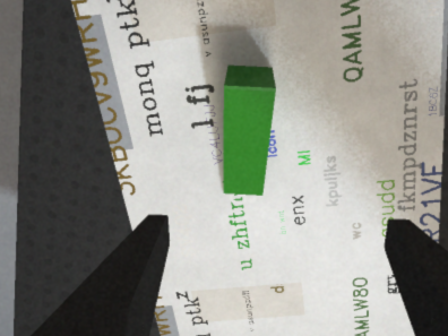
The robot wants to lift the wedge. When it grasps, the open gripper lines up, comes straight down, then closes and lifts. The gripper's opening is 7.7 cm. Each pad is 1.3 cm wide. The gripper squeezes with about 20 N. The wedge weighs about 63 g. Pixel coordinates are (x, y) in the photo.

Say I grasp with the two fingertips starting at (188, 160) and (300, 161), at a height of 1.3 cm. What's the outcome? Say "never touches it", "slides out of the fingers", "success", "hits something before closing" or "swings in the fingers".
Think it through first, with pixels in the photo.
Way in: clear.
The fingers overlap it by 0.8 cm from their tips.
Width at the pads: 2.9 cm
Once gripped, the pads press on it head-on.
Weight: about 63 g
Center of mass: (247, 122), 2.9 cm horizontally from the middle of where it's gripped
The pads can hold that.
Answer: success
